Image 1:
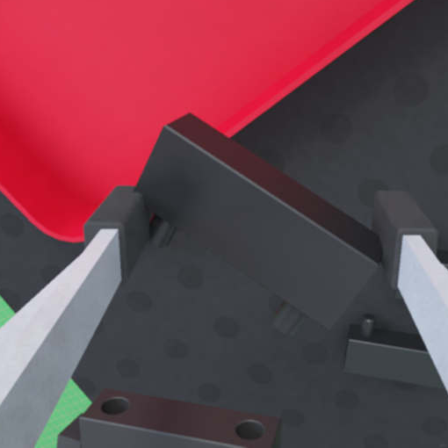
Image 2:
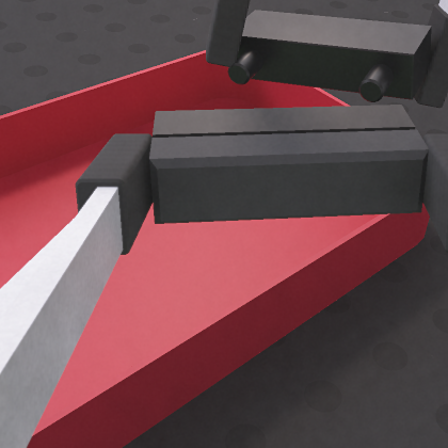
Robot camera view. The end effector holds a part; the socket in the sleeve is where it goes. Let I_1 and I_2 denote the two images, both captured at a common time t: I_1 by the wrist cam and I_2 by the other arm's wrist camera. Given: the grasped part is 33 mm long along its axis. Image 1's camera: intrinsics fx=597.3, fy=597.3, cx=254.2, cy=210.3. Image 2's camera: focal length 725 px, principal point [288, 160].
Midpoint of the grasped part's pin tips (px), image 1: [218, 282]
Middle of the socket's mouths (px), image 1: [180, 417]
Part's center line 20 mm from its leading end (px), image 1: [253, 224]
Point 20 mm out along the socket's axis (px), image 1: [178, 354]
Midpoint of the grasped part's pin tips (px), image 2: [301, 83]
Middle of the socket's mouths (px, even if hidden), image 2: [280, 136]
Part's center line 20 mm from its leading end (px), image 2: [326, 54]
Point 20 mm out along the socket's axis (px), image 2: [272, 101]
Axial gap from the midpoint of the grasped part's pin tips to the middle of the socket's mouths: 40.9 mm
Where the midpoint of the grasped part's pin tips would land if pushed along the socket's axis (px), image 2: [323, 149]
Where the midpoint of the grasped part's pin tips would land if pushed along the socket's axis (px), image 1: [219, 415]

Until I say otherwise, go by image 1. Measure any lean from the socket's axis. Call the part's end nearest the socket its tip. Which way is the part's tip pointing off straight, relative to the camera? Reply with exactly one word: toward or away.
away

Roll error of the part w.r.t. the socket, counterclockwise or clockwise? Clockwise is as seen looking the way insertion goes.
Clockwise

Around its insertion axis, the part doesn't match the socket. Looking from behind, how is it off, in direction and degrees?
Clockwise by 4°

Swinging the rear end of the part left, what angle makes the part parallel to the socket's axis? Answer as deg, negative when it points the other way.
25

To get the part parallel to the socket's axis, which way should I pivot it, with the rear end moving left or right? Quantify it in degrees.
25° left

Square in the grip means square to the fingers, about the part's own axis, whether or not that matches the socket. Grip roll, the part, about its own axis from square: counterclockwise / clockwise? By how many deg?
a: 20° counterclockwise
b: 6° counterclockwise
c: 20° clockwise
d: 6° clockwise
c
